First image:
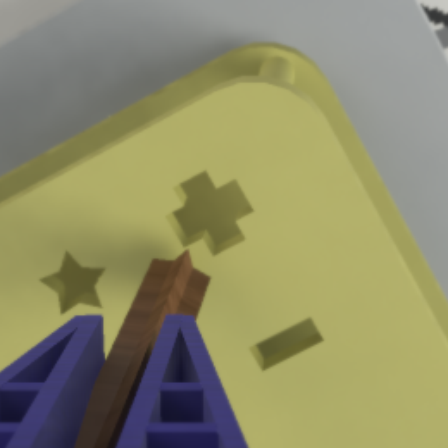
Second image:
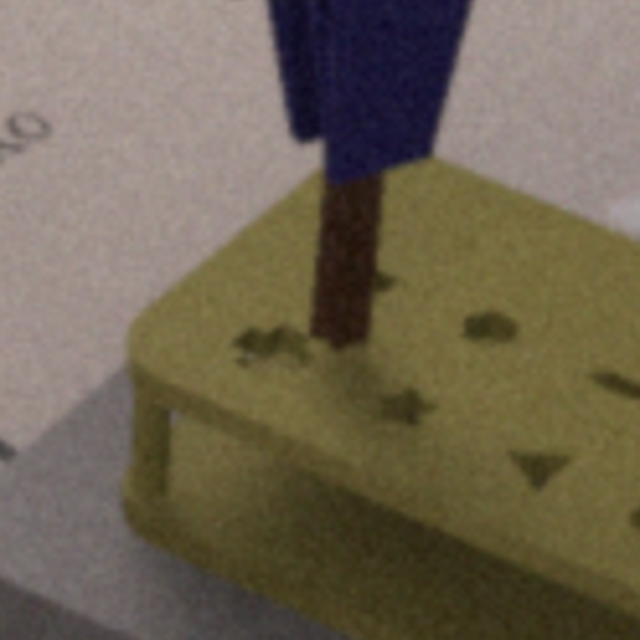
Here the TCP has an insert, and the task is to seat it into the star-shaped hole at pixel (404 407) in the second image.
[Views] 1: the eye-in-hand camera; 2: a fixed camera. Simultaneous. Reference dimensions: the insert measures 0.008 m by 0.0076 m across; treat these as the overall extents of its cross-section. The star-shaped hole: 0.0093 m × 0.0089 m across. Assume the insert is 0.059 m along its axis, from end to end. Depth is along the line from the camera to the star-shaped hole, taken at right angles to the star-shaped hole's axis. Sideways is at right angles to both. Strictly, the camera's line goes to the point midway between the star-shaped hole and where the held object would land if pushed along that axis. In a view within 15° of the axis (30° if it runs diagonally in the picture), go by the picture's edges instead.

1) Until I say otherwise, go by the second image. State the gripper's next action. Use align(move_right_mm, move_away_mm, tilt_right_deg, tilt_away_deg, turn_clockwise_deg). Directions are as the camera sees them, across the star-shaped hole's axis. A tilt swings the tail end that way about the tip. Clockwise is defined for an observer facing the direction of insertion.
align(9.0, -11.4, -2, 1, -29)
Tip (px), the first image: (179, 276)
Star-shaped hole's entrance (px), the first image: (74, 284)
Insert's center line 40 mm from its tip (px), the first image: (128, 402)
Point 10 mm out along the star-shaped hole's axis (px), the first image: (61, 310)
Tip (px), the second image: (340, 334)
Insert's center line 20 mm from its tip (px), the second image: (351, 216)
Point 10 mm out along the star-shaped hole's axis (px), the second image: (408, 347)
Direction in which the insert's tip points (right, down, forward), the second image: [-0.16, 0.83, 0.54]
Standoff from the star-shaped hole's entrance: 2.7 mm
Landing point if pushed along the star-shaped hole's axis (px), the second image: (339, 351)
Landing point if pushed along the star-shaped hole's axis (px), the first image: (181, 269)
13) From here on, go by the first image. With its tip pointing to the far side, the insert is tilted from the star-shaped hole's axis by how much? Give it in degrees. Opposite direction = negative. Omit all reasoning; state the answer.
-1
